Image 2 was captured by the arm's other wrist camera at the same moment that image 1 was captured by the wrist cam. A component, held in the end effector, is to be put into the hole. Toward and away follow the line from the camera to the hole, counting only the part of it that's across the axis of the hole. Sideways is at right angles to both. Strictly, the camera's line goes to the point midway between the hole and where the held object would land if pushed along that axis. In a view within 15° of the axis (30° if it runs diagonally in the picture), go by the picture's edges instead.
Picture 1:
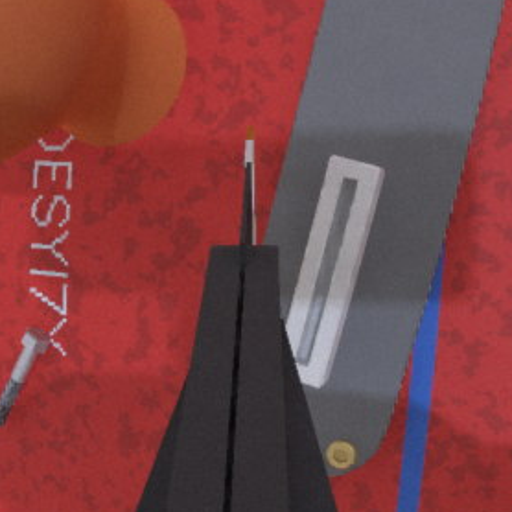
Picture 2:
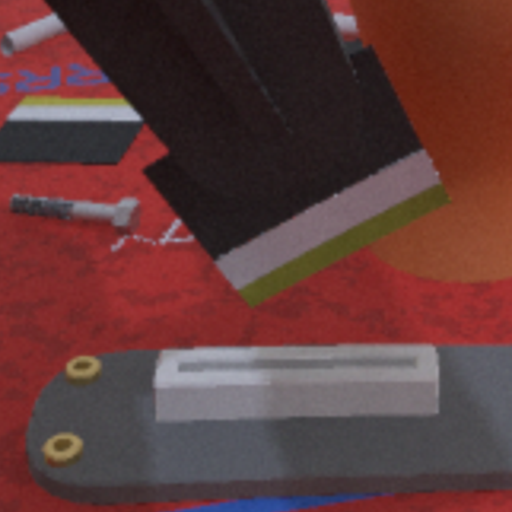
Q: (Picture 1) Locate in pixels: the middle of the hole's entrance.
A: (325,273)
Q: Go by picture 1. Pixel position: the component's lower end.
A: (252,217)
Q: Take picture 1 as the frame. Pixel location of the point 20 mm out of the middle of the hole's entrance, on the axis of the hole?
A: (285,286)
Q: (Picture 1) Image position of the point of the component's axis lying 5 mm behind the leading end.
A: (251,237)
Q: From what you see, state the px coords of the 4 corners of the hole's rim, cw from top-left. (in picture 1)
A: (343,176), (357,180), (307,367), (293,362)
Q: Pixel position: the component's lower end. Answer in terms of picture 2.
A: (348,251)
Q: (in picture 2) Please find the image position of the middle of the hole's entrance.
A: (296,362)
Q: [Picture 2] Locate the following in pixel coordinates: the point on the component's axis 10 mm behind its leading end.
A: (316,202)
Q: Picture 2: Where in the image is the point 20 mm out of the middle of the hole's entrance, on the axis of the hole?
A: (302,203)
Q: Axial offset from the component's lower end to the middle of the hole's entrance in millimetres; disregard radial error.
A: 9.0 mm
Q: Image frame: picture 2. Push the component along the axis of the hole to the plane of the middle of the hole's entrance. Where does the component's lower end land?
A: (345,317)
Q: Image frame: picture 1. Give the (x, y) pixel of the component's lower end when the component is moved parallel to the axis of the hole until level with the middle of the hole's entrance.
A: (272,217)
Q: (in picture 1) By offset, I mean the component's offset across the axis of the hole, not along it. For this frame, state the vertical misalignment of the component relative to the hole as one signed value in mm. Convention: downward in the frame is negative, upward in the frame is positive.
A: +9.2 mm
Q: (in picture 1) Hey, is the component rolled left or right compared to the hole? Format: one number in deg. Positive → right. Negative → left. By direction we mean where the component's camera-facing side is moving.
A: -10
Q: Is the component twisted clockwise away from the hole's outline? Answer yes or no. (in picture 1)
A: No
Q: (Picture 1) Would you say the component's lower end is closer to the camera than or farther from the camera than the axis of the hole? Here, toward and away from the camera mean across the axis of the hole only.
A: farther
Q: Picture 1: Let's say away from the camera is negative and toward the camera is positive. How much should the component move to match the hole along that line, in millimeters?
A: +6.6 mm
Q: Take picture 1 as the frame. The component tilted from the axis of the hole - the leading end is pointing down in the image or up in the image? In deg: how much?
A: up, 33°
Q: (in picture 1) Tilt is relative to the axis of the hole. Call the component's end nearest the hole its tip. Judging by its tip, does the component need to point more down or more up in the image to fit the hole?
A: down
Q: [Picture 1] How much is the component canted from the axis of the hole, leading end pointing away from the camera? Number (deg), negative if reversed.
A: 12
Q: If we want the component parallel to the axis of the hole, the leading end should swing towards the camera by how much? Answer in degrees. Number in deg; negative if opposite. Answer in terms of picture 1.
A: 12
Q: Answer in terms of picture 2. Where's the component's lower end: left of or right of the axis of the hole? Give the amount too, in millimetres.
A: right, 5.7 mm
